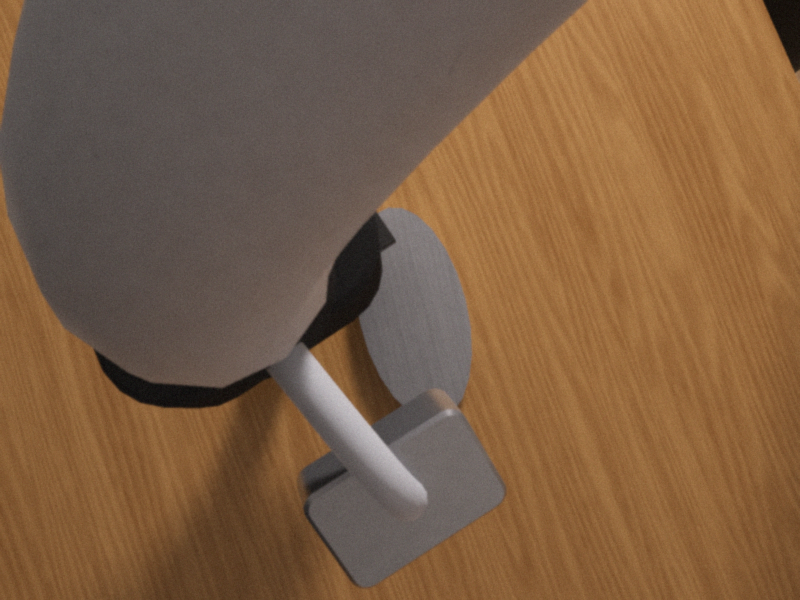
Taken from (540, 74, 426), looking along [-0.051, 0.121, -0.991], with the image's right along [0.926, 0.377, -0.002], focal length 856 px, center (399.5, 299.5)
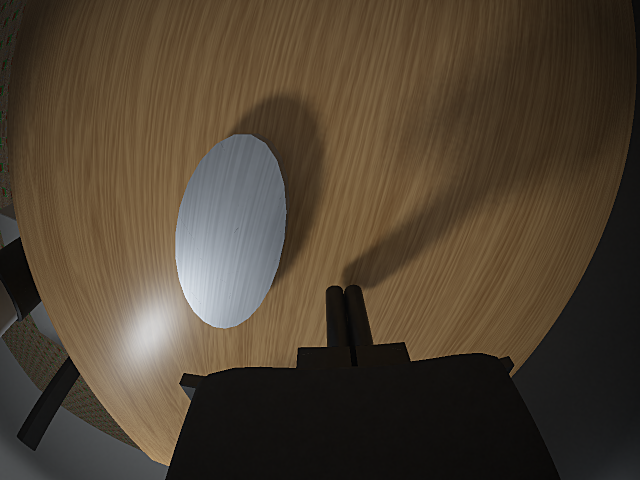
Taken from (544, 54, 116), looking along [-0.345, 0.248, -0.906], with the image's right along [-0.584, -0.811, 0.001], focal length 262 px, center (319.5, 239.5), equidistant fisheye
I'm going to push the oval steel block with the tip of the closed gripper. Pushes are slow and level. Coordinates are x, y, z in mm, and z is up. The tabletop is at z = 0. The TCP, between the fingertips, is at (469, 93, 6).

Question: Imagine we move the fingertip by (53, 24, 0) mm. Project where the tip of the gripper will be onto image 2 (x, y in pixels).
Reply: (241, 247)

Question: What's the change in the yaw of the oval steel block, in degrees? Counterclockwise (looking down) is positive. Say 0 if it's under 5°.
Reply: 0
